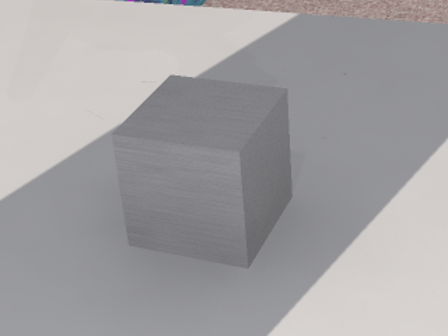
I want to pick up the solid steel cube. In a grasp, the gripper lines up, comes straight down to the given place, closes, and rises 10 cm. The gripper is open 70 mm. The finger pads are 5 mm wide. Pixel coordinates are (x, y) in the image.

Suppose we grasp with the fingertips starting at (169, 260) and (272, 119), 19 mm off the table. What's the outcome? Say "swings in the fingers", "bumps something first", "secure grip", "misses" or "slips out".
secure grip
